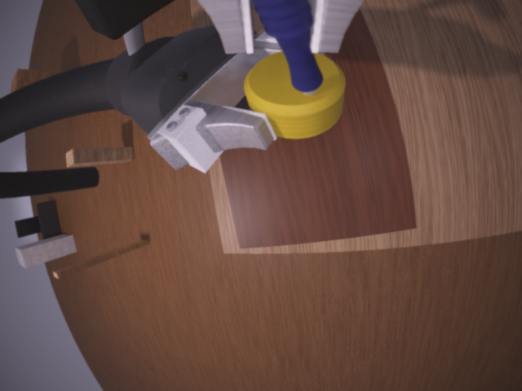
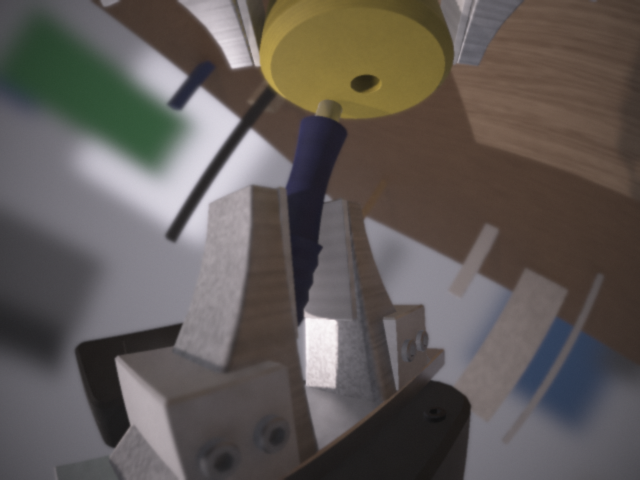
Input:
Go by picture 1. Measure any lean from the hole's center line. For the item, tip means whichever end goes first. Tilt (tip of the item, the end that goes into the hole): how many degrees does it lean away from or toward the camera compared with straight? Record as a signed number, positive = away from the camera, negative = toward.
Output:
12°

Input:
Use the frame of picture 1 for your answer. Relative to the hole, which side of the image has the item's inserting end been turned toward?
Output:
Right

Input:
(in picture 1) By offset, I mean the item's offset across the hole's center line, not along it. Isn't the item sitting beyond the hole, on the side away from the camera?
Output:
No

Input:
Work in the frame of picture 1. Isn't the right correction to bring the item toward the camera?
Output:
No

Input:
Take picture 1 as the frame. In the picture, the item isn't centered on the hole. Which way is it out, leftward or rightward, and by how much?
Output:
Rightward, 2.1 mm
